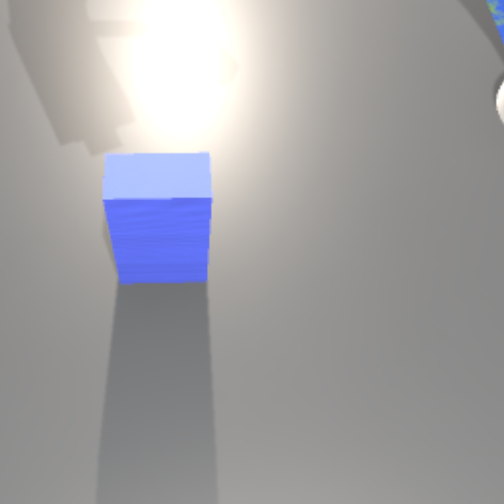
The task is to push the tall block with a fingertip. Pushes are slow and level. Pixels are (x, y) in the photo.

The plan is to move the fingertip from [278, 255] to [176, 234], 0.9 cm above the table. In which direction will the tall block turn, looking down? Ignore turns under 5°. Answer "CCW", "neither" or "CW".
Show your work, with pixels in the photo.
In the photo, it goes mostly left.
The center of mass is at [160, 223]. Projected to the push's height, it's at [162, 254].
The push's line passes above the center of mass.
Pushing left, above the center of mass, turns it counterclockwise.
Answer: CCW
